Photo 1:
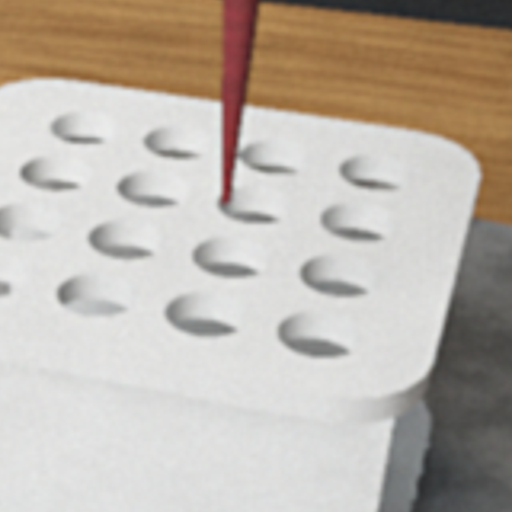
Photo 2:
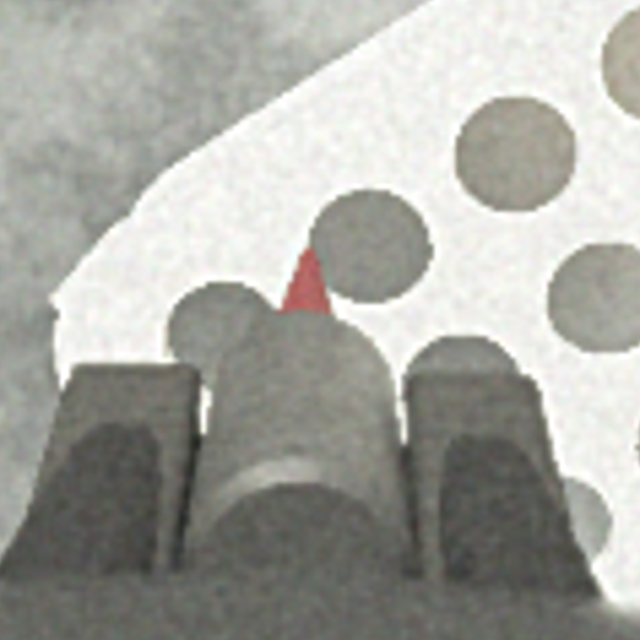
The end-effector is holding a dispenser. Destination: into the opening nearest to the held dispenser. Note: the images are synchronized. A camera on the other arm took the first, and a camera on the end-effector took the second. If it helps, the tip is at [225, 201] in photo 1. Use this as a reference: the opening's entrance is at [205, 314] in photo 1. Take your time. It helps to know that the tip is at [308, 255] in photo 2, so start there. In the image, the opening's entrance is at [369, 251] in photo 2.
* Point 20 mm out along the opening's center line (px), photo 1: [215, 200]
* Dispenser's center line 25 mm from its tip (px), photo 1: [238, 33]
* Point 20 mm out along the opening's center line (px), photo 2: [363, 284]
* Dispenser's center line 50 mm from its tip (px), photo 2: [304, 385]
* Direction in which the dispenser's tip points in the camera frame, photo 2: [0.00, -0.21, 0.98]
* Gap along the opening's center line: 23.2 mm
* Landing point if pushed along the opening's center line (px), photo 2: [319, 219]
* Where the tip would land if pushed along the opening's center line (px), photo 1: [213, 336]
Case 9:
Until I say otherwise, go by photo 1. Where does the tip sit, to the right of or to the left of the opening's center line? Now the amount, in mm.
Right, 1.4 mm
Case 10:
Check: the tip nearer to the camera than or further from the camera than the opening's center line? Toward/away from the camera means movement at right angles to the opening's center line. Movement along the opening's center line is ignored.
Nearer
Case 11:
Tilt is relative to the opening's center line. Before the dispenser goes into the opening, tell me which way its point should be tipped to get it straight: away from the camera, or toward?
Away
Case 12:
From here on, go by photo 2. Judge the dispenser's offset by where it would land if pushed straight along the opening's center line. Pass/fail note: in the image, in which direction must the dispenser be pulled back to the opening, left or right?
Right
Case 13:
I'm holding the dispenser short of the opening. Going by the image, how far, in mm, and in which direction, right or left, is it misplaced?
5.0 mm, left
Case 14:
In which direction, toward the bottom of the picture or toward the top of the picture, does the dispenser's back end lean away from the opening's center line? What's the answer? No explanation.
Down
